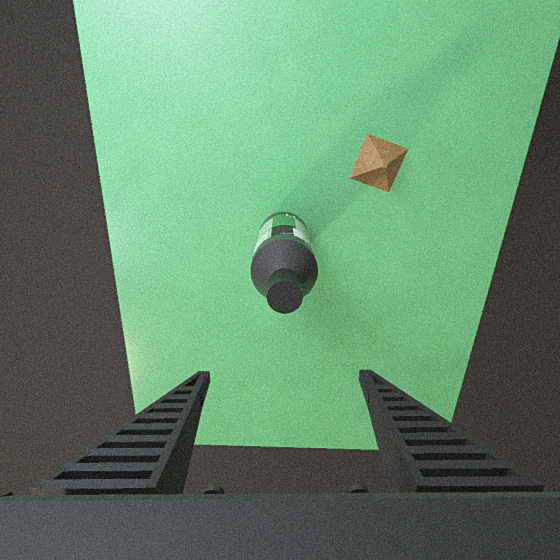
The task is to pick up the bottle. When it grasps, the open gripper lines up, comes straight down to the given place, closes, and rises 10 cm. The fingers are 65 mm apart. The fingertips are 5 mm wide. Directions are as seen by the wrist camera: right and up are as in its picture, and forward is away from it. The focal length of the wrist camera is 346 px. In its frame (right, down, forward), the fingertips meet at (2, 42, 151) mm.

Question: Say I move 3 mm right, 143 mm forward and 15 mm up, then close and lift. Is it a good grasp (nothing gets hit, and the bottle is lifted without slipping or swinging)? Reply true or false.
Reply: false
